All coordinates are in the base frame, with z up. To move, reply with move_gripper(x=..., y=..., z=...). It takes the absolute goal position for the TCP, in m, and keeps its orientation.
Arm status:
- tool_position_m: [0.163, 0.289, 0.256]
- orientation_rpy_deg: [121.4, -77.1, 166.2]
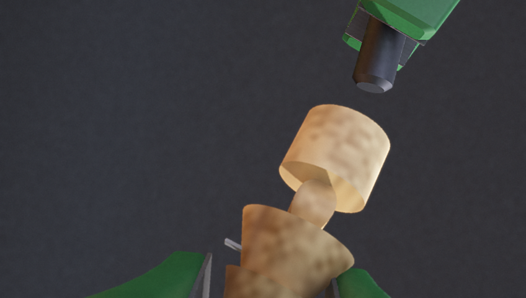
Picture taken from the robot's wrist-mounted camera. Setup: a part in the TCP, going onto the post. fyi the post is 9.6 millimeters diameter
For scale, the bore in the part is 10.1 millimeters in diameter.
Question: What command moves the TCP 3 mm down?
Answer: move_gripper(x=0.163, y=0.289, z=0.253)
